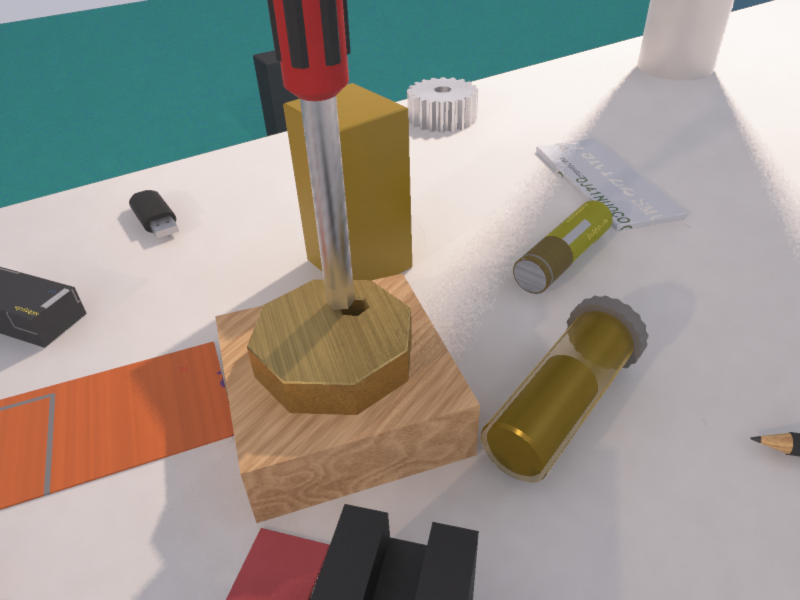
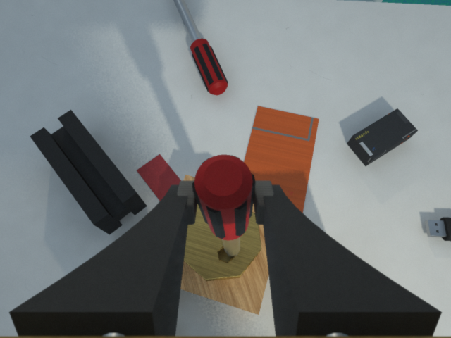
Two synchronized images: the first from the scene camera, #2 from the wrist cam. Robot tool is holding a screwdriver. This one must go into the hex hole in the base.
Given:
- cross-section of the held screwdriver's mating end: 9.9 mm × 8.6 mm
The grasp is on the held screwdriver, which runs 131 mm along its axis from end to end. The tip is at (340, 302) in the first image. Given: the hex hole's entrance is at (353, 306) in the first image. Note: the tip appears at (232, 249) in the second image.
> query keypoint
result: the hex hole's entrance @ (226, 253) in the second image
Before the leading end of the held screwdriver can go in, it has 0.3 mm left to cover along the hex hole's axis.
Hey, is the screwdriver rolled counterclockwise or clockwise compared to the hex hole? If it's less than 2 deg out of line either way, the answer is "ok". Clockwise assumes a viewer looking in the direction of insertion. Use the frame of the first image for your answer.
counterclockwise
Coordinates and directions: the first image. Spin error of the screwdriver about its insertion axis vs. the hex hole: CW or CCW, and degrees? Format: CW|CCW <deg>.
CCW 17
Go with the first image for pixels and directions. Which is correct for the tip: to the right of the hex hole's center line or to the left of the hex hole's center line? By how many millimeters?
4.2 mm left
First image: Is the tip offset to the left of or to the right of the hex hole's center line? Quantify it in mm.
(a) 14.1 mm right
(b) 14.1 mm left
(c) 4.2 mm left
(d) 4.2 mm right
c
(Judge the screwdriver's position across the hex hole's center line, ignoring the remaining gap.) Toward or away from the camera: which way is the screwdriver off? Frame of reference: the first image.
Away from the camera
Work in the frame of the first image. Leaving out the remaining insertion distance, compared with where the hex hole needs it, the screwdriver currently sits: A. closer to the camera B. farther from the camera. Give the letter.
B
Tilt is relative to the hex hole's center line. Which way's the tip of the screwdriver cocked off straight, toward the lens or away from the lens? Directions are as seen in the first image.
Away
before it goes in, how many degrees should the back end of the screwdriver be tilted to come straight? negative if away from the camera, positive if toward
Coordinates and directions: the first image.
-2°
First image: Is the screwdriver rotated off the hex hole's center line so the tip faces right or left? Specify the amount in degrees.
0 deg
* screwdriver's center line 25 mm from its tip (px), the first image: (334, 244)
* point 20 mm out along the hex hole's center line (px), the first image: (348, 259)
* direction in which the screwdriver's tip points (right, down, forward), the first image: [0.02, 0.75, 0.66]
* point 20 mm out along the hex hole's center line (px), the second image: (226, 249)
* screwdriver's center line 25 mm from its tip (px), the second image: (231, 242)
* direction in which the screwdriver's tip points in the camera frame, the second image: [0.04, 0.37, 0.93]
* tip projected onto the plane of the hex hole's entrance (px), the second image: (232, 249)
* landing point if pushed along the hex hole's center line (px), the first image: (340, 303)
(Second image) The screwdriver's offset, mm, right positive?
4.1 mm
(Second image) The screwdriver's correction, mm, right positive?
-4.1 mm
